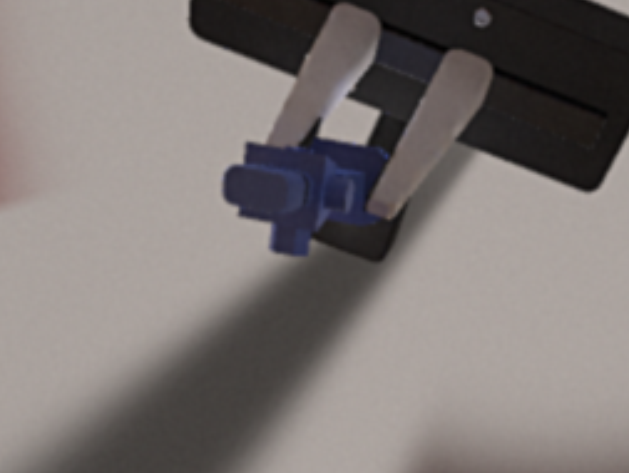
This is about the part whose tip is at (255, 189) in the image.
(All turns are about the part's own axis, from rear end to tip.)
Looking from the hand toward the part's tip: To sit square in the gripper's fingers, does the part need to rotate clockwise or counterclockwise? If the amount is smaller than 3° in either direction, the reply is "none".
Counterclockwise
